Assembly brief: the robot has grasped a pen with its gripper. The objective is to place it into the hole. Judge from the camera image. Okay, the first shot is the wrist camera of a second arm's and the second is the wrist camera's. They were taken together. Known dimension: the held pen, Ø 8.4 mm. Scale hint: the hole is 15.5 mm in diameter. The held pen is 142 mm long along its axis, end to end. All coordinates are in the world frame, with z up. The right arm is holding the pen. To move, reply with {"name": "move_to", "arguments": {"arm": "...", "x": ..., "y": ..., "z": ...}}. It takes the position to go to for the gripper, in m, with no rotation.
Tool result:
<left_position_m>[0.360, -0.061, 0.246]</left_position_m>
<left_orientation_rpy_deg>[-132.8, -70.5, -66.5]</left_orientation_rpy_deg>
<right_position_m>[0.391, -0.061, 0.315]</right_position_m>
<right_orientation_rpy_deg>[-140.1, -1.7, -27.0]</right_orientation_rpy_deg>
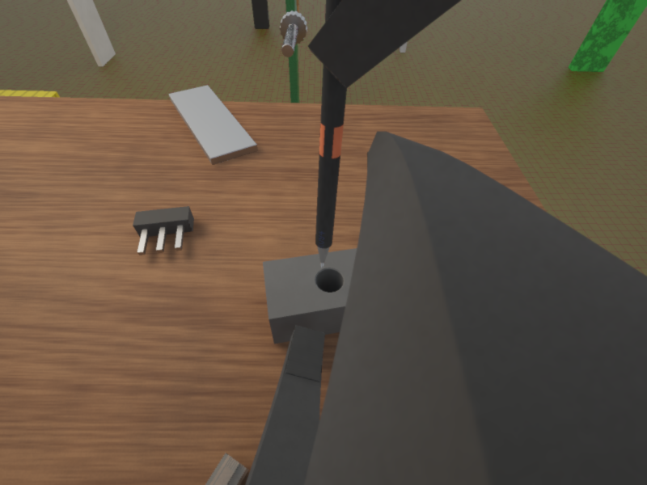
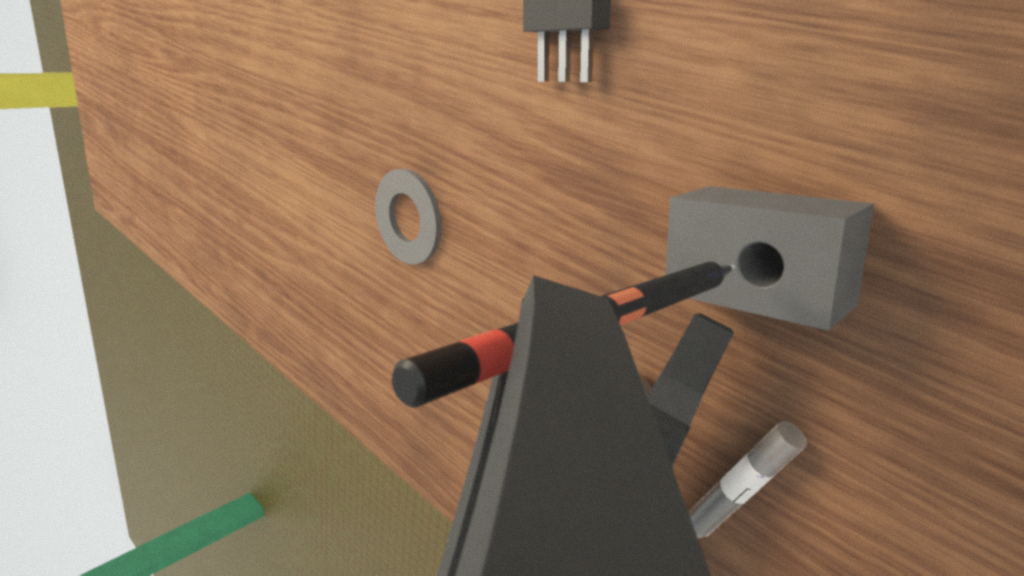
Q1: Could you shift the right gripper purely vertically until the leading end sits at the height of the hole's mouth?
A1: {"name": "move_to", "arguments": {"arm": "right", "x": 0.391, "y": -0.061, "z": 0.304}}
